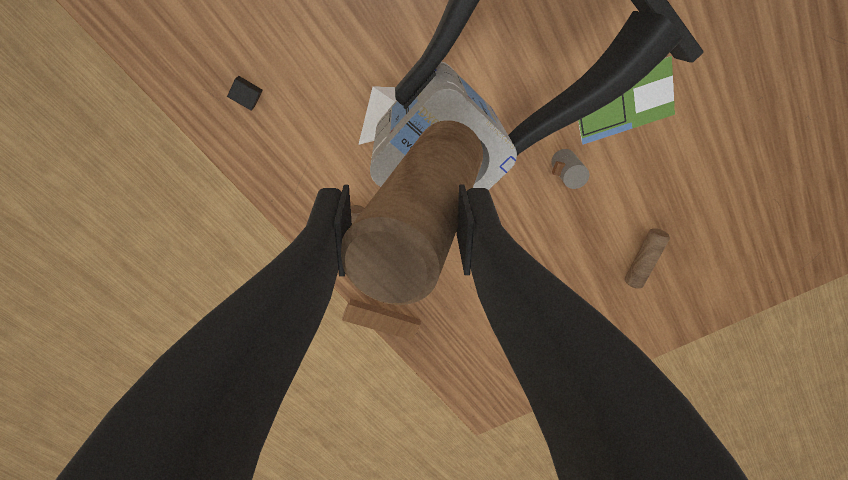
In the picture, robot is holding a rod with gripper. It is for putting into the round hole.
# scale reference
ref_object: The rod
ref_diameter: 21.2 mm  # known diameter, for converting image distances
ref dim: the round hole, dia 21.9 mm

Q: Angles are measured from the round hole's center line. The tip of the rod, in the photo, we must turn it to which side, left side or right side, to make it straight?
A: left
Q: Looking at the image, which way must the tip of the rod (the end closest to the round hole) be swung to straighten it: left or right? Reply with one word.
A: left
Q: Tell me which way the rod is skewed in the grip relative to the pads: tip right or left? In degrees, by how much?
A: Right, 16°
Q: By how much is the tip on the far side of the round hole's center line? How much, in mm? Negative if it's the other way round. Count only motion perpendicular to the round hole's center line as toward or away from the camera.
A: -15.3
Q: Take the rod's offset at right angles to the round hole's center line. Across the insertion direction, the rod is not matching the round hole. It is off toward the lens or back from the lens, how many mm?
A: Toward the lens, 15.3 mm.
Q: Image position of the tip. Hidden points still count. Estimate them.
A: (450, 151)
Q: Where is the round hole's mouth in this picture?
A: (460, 161)
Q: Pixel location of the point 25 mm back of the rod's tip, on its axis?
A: (432, 183)
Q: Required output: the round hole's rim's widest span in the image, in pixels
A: 58 px
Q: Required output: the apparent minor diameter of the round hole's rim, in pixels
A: 53 px
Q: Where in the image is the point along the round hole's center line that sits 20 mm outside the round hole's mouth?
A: (466, 183)
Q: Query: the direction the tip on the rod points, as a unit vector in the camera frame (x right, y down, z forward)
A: [0.24, -0.50, 0.83]
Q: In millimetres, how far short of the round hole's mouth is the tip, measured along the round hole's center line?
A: 26.6 mm
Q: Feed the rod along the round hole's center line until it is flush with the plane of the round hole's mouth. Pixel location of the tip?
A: (444, 125)
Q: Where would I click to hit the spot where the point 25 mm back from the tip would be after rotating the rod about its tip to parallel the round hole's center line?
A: (458, 184)
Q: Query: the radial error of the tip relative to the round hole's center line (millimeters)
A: 15.5 mm
